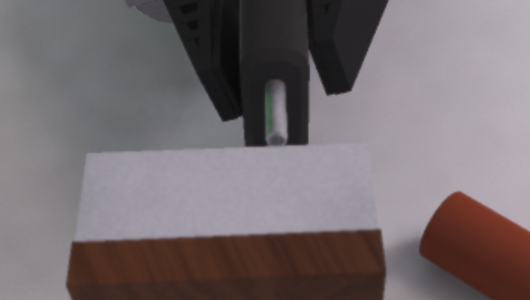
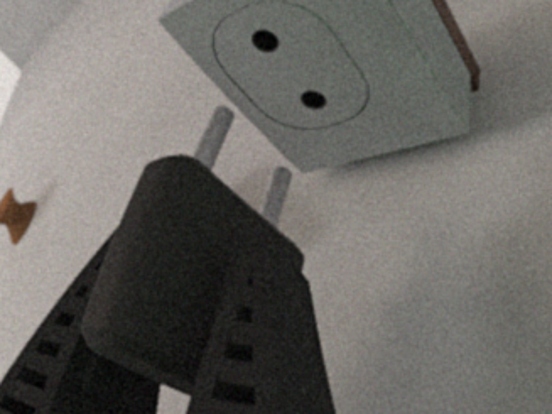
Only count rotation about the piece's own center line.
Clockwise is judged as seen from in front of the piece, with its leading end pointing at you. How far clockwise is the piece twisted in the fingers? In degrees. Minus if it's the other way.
17.3
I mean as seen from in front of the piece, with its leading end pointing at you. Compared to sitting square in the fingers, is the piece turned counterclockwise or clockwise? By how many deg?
clockwise, 17.3°
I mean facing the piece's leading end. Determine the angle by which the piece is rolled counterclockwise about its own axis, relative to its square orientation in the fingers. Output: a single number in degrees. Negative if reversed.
-17.3
